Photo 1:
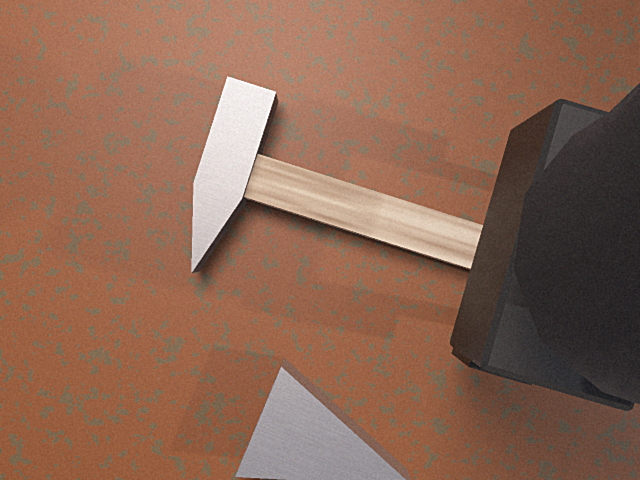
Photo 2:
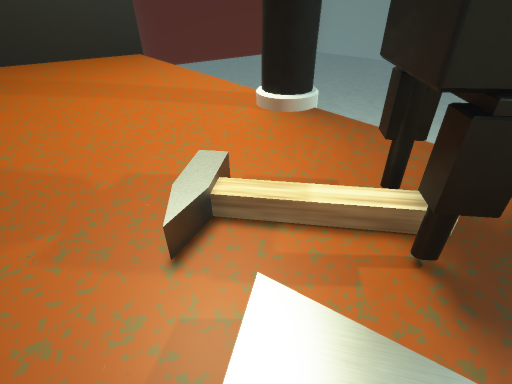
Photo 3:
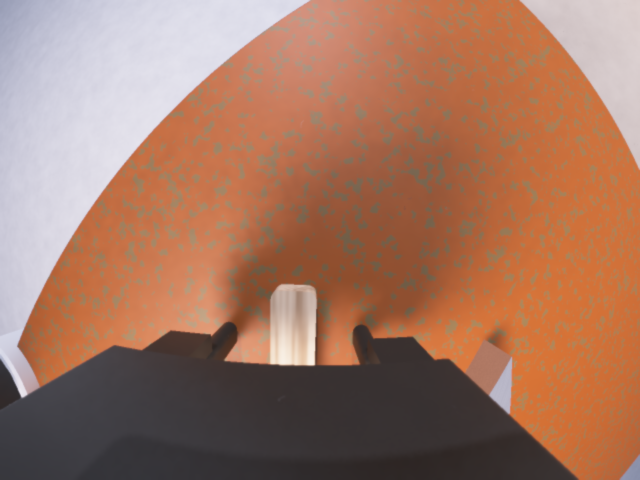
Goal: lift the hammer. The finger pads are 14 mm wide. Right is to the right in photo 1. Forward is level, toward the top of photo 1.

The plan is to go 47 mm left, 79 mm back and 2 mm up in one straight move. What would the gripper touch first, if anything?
The hammer
